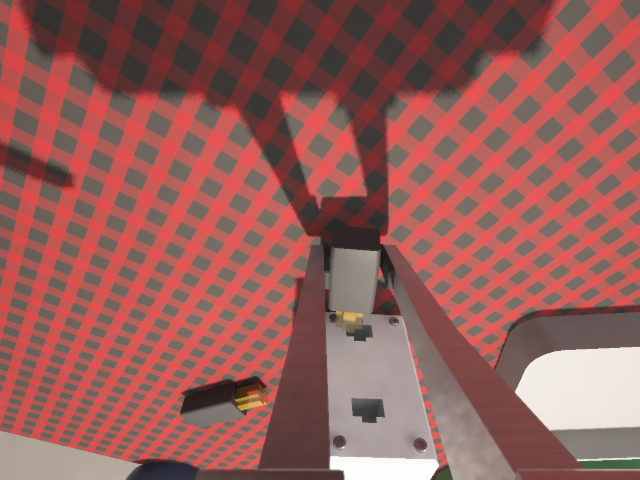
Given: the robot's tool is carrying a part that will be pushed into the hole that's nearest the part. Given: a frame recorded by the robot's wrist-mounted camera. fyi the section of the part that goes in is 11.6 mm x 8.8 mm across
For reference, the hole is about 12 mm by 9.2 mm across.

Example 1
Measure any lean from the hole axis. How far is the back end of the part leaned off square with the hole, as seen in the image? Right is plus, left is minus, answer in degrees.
-3°
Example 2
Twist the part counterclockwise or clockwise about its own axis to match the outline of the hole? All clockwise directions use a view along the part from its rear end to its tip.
Counterclockwise
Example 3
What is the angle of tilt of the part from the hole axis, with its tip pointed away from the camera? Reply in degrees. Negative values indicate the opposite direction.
5
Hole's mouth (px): (359, 330)
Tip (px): (349, 322)
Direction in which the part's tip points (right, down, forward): [0.00, 0.75, 0.66]
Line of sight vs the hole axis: 40°
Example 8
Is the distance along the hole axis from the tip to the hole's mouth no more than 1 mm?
No
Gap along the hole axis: 4.7 mm
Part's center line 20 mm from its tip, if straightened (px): (355, 289)
